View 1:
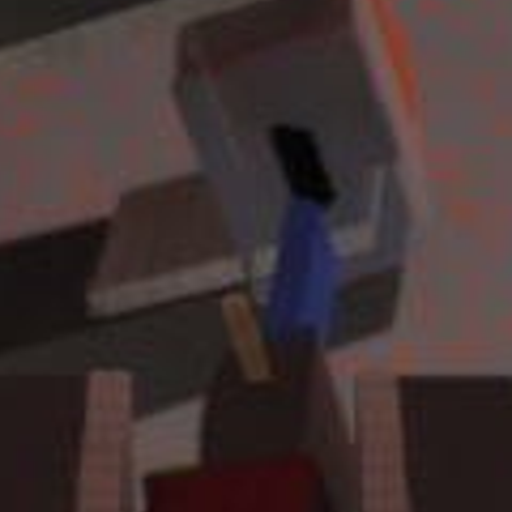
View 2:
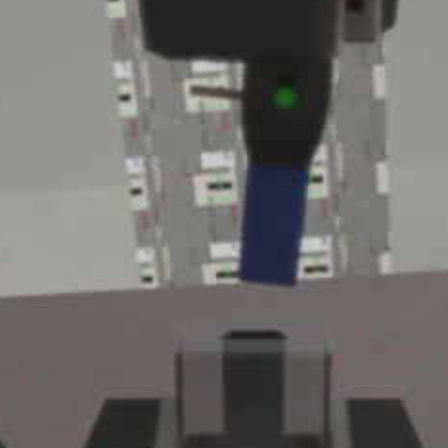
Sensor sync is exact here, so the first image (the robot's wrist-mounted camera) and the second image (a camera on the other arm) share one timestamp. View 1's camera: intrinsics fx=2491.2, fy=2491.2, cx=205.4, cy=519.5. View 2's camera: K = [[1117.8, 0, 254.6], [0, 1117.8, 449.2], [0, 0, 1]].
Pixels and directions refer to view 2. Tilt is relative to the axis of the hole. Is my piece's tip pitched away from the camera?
Yes.
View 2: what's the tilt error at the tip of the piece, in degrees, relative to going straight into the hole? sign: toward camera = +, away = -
-9°
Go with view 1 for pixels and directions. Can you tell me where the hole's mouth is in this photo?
[304, 171]
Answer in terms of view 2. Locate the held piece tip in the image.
[266, 280]
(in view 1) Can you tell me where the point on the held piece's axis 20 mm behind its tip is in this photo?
[278, 459]
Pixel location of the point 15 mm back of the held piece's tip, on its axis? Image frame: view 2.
[282, 134]
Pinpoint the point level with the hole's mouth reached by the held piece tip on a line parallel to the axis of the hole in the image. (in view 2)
[266, 333]
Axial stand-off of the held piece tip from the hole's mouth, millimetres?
5.6 mm
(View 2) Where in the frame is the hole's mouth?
[253, 334]
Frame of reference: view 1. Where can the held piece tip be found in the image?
[315, 234]
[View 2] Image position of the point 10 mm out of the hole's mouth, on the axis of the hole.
[253, 238]
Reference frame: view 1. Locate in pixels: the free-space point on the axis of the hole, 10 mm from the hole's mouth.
[307, 250]
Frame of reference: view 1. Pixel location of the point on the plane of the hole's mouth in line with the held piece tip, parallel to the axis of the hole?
[313, 191]
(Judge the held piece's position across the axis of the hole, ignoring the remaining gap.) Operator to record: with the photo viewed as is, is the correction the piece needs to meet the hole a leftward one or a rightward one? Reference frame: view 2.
Leftward
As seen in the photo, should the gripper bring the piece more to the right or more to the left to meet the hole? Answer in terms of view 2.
It should bring it more to the left.
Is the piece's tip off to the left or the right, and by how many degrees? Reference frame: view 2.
The left, 5°
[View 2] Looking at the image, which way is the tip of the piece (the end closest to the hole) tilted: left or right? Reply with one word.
left
